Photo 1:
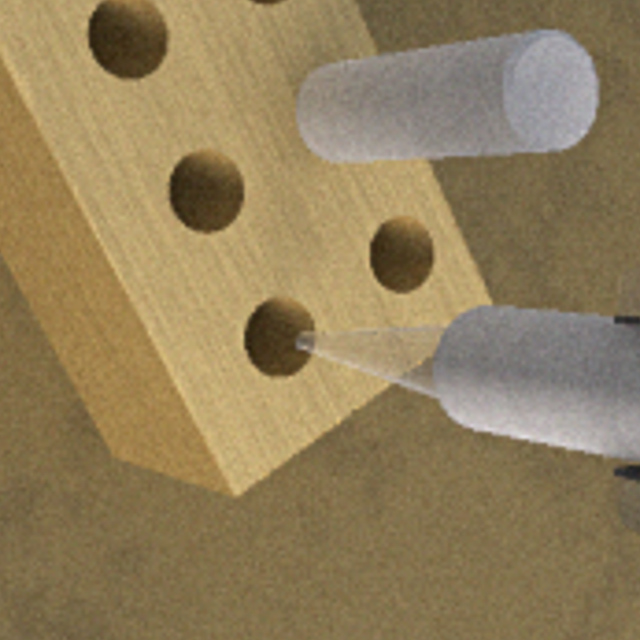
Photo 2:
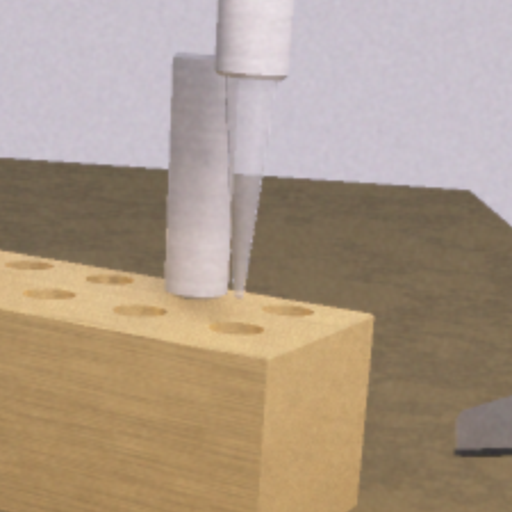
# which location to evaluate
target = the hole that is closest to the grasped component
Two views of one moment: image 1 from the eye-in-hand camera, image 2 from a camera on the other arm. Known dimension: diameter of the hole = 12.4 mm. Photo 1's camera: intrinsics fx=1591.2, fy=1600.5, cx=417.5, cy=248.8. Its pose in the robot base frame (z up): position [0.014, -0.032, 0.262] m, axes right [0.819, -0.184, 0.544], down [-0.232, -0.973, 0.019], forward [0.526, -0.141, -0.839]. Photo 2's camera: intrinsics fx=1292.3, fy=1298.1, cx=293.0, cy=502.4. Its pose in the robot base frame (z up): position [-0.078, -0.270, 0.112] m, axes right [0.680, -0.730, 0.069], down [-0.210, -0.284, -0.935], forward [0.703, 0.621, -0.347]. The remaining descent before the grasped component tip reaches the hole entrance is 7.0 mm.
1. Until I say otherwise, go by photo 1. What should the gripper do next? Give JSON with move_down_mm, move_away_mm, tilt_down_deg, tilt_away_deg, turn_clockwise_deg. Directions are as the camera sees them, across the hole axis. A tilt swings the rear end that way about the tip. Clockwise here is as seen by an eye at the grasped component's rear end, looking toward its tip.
{"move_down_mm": -0.1, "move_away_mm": 0.0, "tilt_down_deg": 0, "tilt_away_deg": 0, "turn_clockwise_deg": 0}
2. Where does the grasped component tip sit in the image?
(302, 341)
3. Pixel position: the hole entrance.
(280, 337)
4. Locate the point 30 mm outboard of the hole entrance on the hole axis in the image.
(384, 351)
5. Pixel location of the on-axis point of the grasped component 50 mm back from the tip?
(503, 370)
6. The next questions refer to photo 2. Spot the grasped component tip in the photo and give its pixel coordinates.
(238, 296)
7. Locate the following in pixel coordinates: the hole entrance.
(236, 328)
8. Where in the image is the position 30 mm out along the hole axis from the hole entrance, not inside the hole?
(243, 187)
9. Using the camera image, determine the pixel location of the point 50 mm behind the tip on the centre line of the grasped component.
(252, 52)
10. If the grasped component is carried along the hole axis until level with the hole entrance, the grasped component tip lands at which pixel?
(236, 328)
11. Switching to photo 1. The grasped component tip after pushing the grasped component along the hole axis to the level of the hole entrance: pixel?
(280, 338)
